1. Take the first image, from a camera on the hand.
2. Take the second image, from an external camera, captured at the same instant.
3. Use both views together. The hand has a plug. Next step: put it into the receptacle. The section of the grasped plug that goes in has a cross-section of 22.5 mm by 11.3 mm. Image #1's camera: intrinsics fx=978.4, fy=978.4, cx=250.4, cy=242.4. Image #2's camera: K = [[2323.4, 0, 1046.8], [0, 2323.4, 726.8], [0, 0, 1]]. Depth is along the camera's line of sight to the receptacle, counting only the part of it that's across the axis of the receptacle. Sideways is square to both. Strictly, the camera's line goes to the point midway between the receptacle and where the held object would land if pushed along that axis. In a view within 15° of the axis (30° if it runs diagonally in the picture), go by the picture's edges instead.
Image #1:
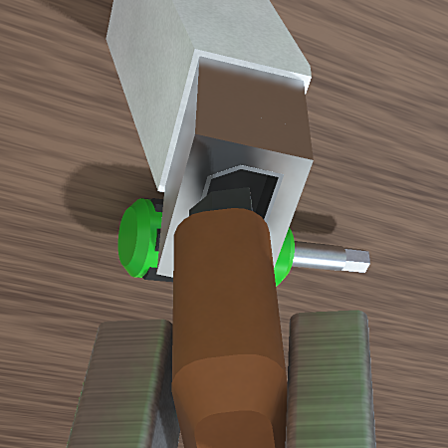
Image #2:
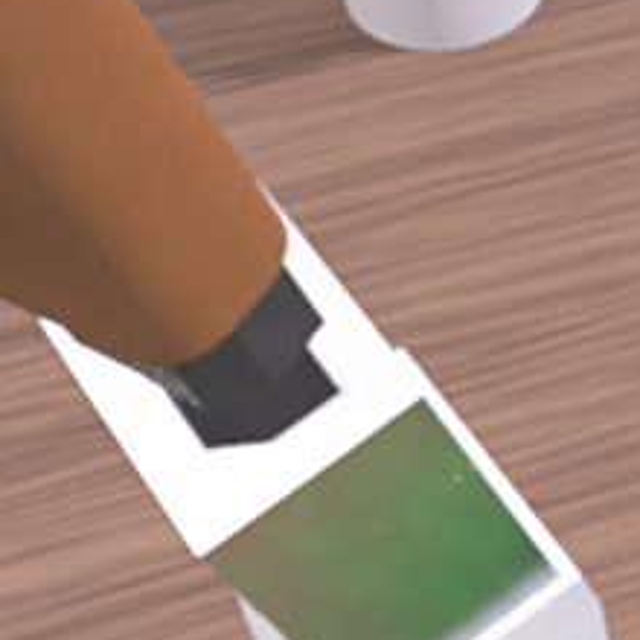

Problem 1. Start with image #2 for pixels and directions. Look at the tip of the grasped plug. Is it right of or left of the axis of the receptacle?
left
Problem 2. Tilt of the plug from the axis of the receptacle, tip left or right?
left
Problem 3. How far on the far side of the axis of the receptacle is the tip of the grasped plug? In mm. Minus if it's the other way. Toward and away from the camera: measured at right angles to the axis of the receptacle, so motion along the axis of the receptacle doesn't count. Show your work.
Image #2: tip at (187, 329), receptacle at (223, 351)
Image #1: tip at (225, 239), receptacle at (231, 219)
Let g be the gap along the axis, d the offset away from image #2's camera, and s the offset to the right in image #2
s ≈ -1.0 mm
In image #2 it looks 3.1 mm out along the axis: 0.72 g + 0.69 d = 3.1
In image #1 it looks 3.7 mm out along the axis: 0.59 g - 0.79 d + 0.15 s = 3.7
Solving: g = 5.2 mm, d = -1.0 mm
=> -1.0
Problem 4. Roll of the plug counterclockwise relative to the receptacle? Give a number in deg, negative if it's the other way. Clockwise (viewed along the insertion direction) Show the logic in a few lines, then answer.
Across its tip, its midline runs from (142, 380) to (231, 278)
Matched to the receptacle, that would run from (128, 368) to (246, 290)
So it's rolled about 21° counterclockwise
=> 21
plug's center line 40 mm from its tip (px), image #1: (234, 397)
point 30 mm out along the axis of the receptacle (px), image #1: (231, 326)
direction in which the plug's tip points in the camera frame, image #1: [-0.05, -0.60, 0.79]
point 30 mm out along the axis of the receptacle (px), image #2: (16, 113)
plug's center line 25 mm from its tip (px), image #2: (18, 117)
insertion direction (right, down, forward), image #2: [0.19, 0.43, 0.88]
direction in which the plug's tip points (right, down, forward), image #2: [0.17, 0.47, 0.87]
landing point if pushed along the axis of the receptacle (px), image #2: (220, 365)
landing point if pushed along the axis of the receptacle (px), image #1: (225, 223)
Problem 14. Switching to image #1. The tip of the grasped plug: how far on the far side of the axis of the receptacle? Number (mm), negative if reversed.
0.8
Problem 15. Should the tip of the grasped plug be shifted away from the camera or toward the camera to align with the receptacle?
toward
